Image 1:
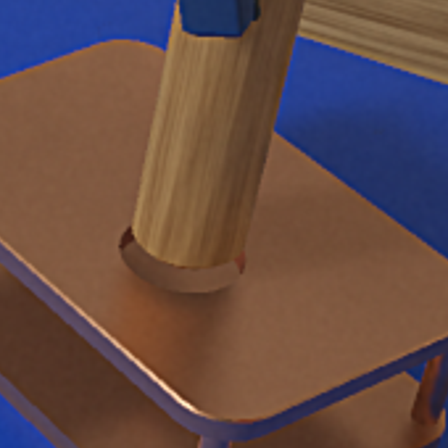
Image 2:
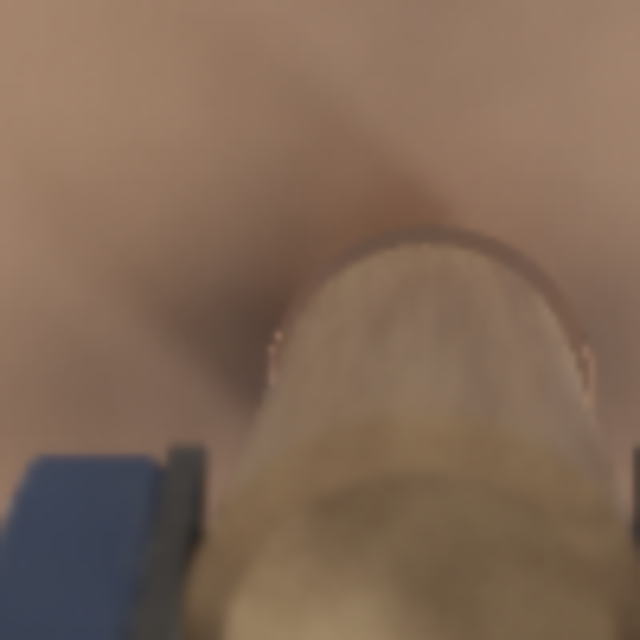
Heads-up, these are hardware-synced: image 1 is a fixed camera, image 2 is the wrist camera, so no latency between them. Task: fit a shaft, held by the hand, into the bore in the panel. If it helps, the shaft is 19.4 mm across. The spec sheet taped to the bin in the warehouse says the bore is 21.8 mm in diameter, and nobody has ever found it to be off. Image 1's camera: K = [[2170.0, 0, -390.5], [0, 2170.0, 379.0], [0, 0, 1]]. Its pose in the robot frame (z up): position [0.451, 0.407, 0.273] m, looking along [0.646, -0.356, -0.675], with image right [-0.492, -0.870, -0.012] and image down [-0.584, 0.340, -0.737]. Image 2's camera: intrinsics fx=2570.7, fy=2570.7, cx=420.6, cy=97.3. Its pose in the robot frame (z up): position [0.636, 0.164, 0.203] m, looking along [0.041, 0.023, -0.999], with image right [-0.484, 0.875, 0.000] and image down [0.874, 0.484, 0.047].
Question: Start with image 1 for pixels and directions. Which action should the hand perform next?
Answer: It's lined up and straight, so slide it straight in.
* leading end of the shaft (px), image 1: (186, 241)
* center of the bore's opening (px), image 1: (182, 252)
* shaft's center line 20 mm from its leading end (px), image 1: (207, 148)
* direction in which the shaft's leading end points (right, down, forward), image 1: [0.01, 0.74, 0.67]
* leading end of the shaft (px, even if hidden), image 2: (427, 387)
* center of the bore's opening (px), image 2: (430, 386)
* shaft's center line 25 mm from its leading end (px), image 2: (425, 457)
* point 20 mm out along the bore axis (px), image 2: (431, 440)
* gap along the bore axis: 2.5 mm
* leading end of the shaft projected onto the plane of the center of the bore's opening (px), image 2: (427, 381)
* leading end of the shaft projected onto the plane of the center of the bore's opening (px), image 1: (184, 252)
